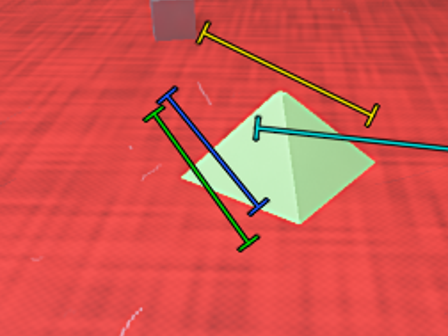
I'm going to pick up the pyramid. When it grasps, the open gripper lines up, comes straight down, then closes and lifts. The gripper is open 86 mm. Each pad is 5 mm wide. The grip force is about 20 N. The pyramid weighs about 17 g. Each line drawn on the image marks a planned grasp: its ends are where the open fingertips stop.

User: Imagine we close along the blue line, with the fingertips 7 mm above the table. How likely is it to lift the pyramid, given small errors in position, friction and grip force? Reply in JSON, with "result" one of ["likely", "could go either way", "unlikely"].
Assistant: {"result": "unlikely"}
